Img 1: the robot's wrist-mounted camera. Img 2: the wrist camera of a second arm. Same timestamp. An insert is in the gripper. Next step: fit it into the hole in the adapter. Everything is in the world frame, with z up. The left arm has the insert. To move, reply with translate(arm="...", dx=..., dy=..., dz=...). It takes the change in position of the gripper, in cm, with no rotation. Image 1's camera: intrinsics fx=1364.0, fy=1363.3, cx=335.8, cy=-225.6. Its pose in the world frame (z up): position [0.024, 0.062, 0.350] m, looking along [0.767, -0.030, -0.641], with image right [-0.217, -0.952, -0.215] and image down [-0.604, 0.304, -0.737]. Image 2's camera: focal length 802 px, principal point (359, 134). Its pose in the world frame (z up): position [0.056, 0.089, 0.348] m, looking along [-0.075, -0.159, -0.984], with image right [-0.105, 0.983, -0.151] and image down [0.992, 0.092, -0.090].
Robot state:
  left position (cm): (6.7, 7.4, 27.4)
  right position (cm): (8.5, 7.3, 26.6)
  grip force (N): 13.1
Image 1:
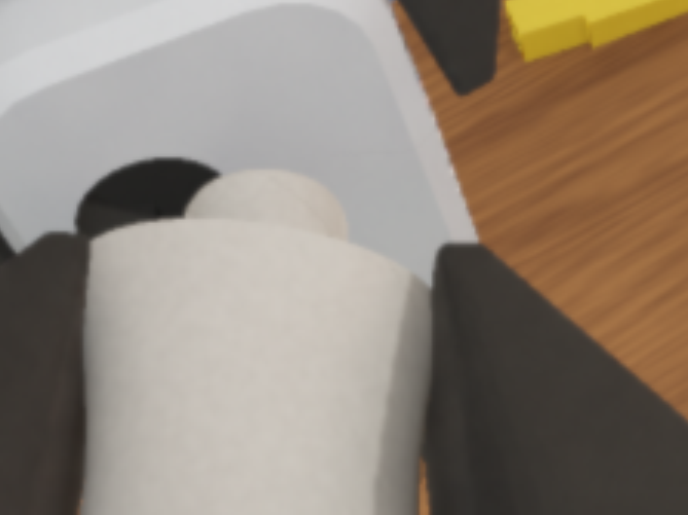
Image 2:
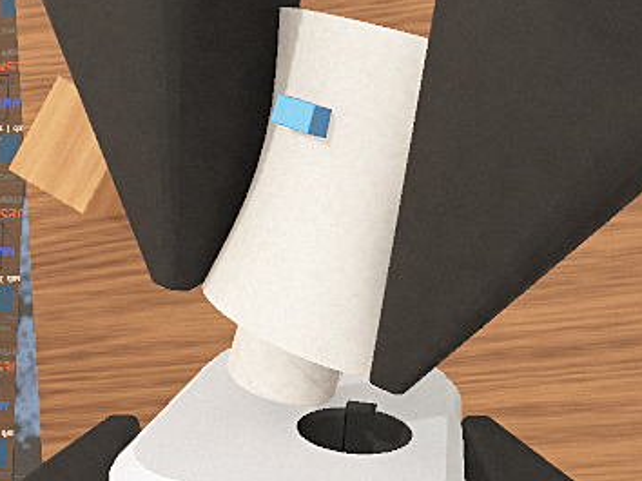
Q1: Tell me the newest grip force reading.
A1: 13.1 N

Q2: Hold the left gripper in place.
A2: translate(arm="left", dx=0.0, dy=0.0, dz=0.0)

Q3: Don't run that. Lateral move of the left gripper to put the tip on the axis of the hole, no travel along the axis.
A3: translate(arm="left", dx=0.0, dy=0.7, dz=-0.1)
